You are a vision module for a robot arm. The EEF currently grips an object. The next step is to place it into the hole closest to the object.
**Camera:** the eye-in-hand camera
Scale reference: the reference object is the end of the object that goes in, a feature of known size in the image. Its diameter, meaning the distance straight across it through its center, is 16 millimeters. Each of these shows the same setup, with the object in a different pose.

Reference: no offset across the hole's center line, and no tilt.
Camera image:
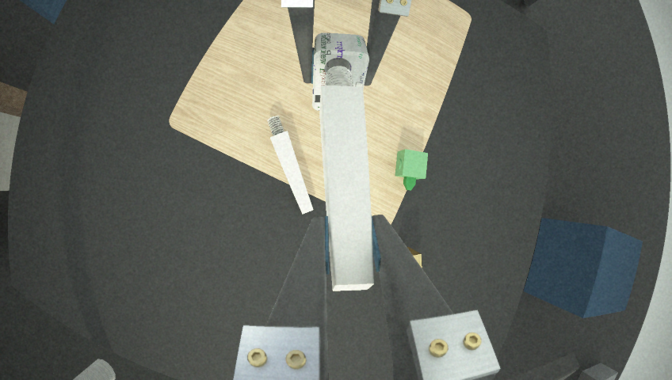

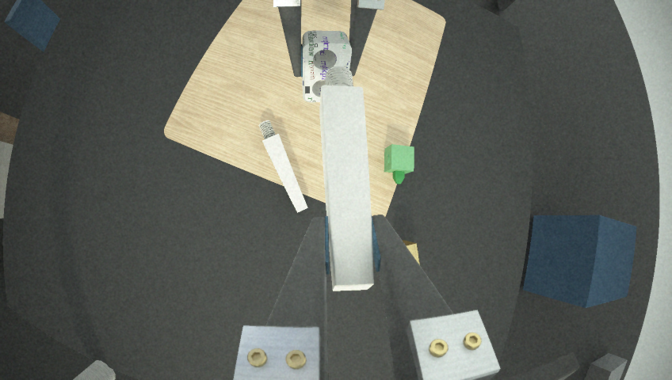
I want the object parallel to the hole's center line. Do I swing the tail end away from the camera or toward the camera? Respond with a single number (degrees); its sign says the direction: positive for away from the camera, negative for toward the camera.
-4
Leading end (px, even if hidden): (338, 76)

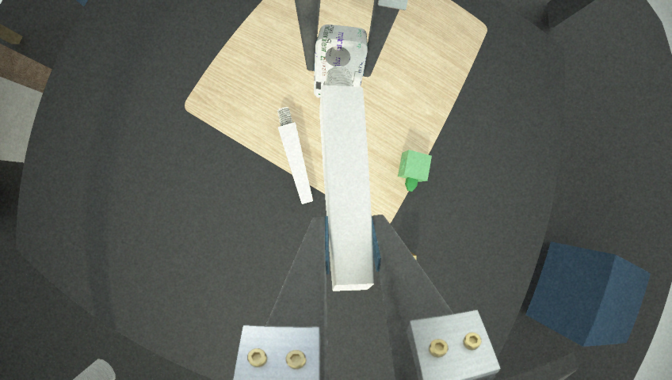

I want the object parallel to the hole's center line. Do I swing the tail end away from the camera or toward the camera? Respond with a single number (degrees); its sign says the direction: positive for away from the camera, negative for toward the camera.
-1
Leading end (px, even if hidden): (338, 76)

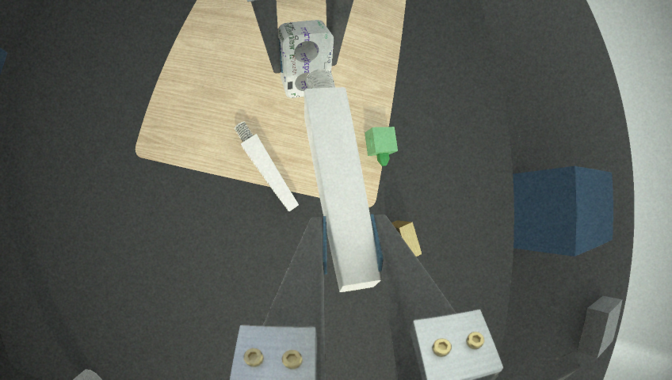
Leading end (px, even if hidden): (319, 78)
